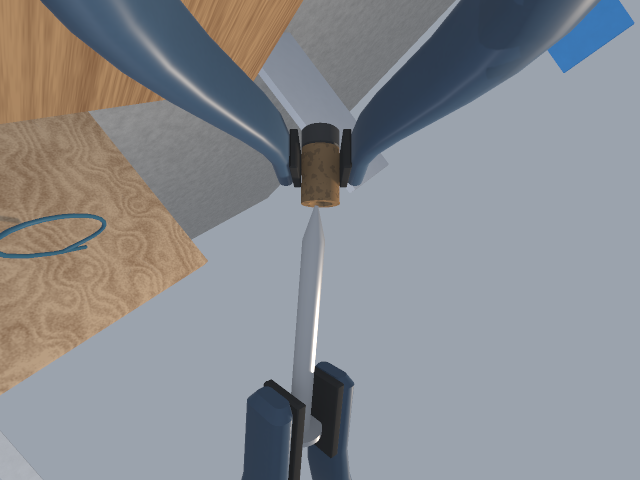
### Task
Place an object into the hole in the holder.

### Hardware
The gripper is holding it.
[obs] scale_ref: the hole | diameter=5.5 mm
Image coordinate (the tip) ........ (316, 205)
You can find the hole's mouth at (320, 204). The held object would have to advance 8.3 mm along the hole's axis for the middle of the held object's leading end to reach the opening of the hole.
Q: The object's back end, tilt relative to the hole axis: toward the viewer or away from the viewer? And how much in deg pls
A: 14° away
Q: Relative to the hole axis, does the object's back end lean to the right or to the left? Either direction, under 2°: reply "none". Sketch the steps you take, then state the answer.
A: Tip at (316, 205)
30 mm back along its center line: (305, 351)
If it were straight, that would be at (316, 365)
The difference has a component of 12.1 px to the left
At about 5.1 px/mm, that's 12.1 / 5.1 = 2.4 mm
Its back end leans asin(2.4 / 30) = 5° that way, so its tip points to the right
Final answer: Left
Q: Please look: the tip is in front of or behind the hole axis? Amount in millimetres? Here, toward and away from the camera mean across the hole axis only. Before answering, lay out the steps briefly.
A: Tip at (316, 205), hole at (320, 204)
Gap along the axis ≈ 8.3 mm
Pushed straight in, it lands at (316, 163)
Its miss has a component of 38.5 px toward the viewer
Scale that way ≈ 0.96 px/mm
Offset = 38.5 / 0.96 = 40.1 mm
Final answer: 40.1 mm in front
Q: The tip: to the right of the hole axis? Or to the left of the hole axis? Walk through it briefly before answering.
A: Tip at (316, 205), hole at (320, 204)
Gap along the axis ≈ 8.3 mm
Pushed straight in, it lands at (316, 163)
Its miss has a component of 3.7 px to the left
Scale that way ≈ 3.93 px/mm
Offset = 3.7 / 3.93 = 0.9 mm
Final answer: Left
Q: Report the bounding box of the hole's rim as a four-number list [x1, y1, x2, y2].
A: [311, 202, 329, 205]
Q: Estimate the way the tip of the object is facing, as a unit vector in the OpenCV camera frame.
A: [0.08, -0.98, -0.16]
